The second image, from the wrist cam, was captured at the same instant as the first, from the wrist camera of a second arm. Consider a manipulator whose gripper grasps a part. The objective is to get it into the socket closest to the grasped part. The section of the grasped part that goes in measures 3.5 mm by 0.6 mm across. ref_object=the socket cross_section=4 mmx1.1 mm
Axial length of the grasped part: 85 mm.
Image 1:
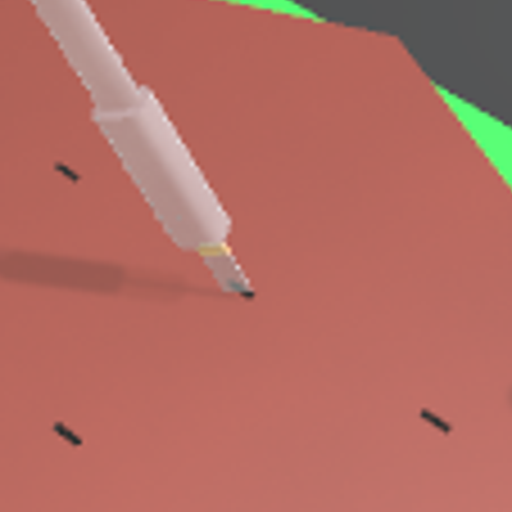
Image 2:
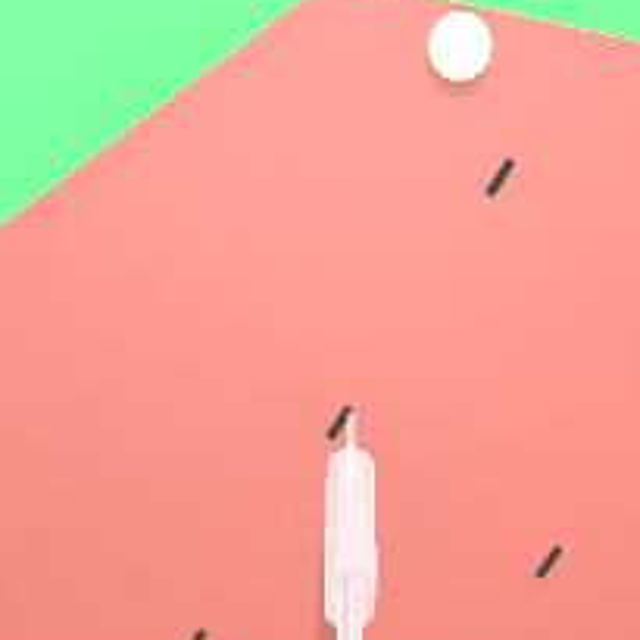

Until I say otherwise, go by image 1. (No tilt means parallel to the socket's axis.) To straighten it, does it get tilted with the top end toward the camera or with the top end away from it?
Top toward
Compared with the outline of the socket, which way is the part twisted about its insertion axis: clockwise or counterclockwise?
It's twisted counterclockwise.
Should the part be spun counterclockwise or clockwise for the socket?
Clockwise
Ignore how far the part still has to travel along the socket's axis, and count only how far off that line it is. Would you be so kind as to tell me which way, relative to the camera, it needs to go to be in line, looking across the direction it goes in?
Away from the camera
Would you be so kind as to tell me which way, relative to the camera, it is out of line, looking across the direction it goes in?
Toward the camera
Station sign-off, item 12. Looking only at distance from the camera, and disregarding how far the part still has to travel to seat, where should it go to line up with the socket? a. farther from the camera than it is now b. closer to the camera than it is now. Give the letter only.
a
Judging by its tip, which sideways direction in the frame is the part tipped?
Right
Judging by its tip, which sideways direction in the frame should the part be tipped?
Left
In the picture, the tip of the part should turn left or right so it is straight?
left
